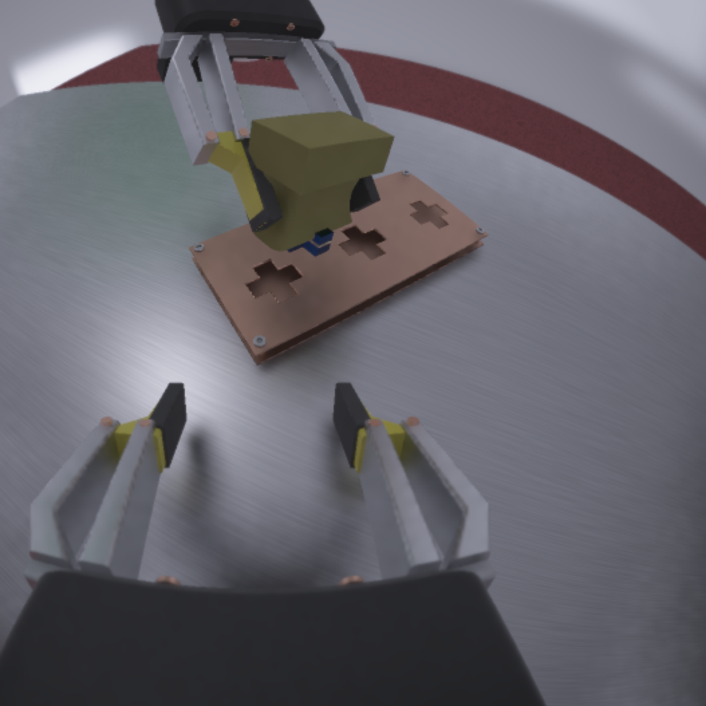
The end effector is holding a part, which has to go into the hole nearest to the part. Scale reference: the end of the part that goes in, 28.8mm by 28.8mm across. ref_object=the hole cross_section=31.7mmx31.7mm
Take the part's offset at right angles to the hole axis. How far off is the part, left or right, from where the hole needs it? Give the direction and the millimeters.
15.7 mm right
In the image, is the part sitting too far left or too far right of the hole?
Right
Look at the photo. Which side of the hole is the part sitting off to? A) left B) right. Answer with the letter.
B
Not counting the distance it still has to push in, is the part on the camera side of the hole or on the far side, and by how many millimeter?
On the far side, 1.7 mm.
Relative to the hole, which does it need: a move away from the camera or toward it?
toward
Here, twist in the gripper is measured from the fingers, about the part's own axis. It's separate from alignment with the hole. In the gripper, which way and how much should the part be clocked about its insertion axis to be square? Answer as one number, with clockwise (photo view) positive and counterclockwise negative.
10°
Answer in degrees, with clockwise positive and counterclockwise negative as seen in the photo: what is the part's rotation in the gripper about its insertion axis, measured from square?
-10°
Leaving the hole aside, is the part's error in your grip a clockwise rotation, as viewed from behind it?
No
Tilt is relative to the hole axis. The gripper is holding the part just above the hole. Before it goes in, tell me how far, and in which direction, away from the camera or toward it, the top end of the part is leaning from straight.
6 degrees, away from the camera
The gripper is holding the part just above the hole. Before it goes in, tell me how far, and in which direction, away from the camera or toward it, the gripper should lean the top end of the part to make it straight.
6 degrees, toward the camera
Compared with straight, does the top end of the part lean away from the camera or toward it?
away
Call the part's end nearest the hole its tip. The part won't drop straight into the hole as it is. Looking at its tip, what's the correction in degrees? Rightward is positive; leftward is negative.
+9°
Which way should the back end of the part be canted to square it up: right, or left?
It should be canted left.
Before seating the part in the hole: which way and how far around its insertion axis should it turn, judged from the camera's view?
clockwise 10°
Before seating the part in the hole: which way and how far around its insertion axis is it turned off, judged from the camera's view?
counterclockwise 10°
